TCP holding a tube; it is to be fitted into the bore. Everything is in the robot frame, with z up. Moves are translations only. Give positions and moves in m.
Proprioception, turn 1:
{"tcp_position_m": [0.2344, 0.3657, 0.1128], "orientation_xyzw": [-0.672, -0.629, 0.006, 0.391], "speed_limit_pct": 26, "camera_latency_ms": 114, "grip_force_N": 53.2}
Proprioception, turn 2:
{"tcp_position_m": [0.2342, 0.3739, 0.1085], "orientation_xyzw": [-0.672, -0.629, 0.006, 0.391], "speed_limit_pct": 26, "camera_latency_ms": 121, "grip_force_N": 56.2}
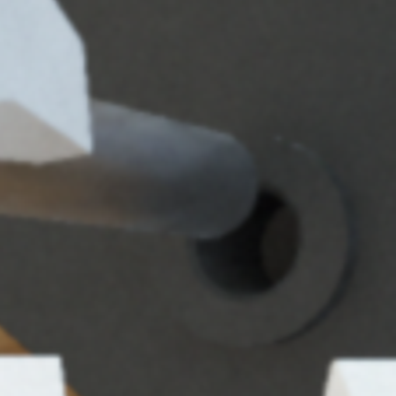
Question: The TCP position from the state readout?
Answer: [0.2342, 0.3739, 0.1085]
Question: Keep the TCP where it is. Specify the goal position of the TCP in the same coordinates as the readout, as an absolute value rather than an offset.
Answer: [0.2342, 0.3739, 0.1085]
